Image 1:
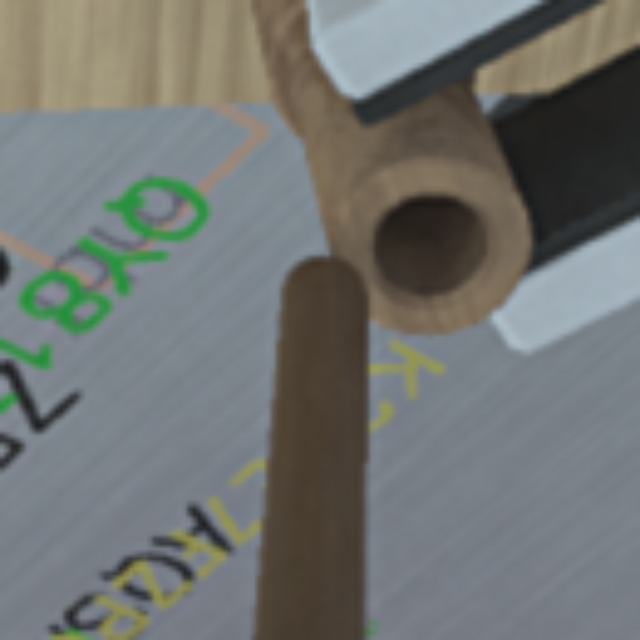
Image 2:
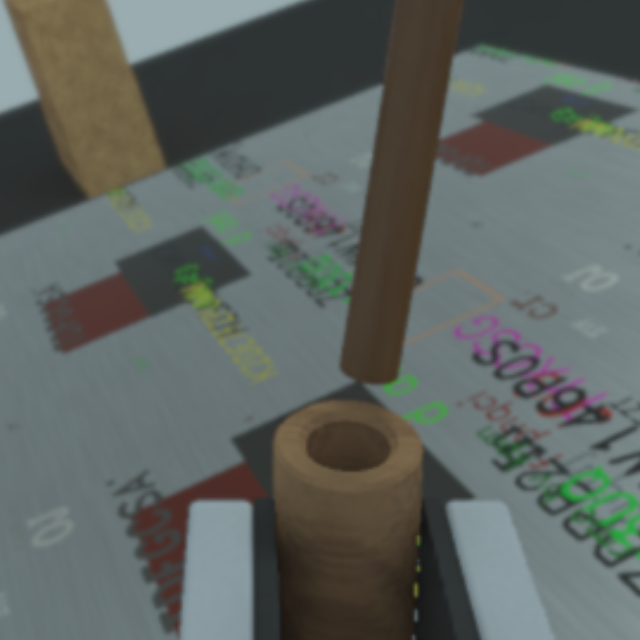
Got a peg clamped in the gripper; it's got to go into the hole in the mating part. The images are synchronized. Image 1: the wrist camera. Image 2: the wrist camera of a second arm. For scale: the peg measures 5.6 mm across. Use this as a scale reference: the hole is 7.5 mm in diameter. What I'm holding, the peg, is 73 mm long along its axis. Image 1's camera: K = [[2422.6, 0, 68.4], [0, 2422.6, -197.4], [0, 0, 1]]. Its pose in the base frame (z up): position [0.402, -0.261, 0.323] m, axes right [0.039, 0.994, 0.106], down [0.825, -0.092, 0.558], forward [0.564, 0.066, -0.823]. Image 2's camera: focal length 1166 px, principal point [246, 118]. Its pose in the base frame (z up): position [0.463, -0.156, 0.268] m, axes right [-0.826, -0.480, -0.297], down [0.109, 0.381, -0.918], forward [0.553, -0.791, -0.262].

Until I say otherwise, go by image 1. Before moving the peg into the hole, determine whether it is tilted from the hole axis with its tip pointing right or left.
Right
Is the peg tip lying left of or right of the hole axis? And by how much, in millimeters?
Left, 7.4 mm
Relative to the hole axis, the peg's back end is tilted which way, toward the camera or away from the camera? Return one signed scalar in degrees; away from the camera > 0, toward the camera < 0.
-6.0
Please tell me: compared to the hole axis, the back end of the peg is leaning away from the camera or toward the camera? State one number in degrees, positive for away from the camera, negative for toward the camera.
-6.0
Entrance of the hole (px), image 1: [431, 250]
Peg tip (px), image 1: [324, 295]
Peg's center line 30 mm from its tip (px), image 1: [313, 545]
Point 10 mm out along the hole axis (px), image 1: [457, 329]
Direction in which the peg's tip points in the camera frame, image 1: [0.12, -0.24, 0.96]
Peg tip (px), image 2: [368, 370]
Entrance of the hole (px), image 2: [348, 440]
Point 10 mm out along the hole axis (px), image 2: [350, 340]
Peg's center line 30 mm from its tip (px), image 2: [420, 56]
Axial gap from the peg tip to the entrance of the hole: 2.7 mm
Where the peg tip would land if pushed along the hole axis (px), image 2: [368, 394]
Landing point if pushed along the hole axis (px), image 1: [319, 274]
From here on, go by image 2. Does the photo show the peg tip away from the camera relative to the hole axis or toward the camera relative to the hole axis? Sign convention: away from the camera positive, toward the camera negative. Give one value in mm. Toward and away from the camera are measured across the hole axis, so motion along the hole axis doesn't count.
7.2
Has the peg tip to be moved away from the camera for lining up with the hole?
No
